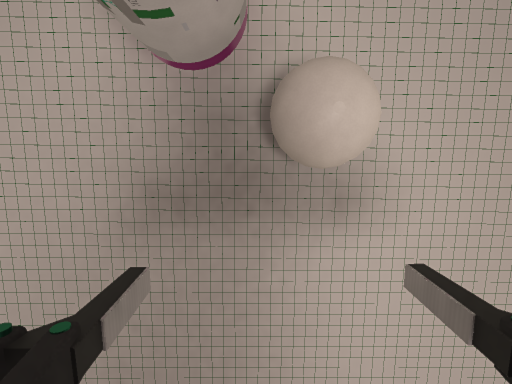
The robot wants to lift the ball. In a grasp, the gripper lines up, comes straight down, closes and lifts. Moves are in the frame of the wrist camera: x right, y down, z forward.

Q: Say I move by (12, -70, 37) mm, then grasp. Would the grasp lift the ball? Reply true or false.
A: true

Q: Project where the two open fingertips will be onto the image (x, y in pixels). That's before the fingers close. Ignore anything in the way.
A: (197, 129) and (390, 128)

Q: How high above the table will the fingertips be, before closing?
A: 24 mm

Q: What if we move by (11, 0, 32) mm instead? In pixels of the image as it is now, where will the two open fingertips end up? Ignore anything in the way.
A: (193, 259) and (392, 257)

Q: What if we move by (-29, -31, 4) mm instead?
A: (85, 203) and (330, 201)

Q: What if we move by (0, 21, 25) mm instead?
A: (169, 305) and (377, 302)

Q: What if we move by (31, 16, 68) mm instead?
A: (236, 271) and (396, 269)

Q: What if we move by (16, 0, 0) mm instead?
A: (190, 278) and (443, 275)

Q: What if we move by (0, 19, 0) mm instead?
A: (150, 323) and (403, 319)

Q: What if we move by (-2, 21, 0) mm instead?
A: (144, 328) and (398, 324)

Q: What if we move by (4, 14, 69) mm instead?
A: (196, 267) and (355, 265)
